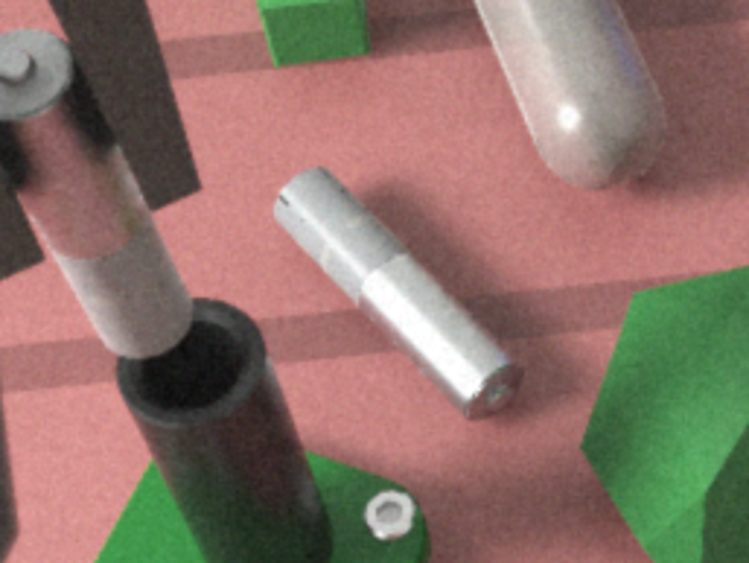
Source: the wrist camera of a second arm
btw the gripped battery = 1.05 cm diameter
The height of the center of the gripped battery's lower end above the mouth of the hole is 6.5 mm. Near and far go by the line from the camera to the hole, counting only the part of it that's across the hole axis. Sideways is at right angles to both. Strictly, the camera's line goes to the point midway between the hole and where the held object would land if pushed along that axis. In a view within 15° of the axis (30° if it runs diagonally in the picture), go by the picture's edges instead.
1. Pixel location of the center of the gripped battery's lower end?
[146, 317]
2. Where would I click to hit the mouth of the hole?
[190, 360]
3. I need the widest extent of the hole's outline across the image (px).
105 px
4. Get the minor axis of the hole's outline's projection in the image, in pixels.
86 px
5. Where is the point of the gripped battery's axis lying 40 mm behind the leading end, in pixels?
[30, 98]
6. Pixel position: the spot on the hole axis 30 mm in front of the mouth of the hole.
[123, 207]
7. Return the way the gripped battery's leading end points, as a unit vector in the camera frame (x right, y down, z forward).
[0.06, 0.48, 0.88]
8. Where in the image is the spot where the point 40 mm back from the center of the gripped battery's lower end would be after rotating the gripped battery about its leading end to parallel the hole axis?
[43, 92]
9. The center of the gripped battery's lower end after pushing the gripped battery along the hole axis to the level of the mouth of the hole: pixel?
[159, 347]
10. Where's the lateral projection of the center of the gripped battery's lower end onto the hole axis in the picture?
[176, 330]
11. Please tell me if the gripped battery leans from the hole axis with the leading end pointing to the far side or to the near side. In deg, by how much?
0°
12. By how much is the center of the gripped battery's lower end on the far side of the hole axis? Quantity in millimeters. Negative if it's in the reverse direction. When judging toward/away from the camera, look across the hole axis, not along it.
3.1
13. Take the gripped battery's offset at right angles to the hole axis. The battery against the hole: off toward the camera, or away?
away
